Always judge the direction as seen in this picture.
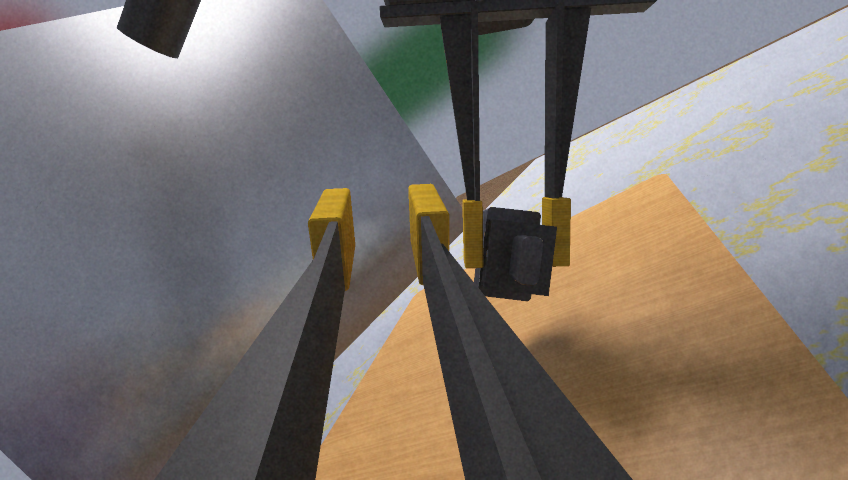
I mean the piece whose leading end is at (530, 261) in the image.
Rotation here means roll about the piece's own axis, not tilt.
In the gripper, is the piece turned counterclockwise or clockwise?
Clockwise
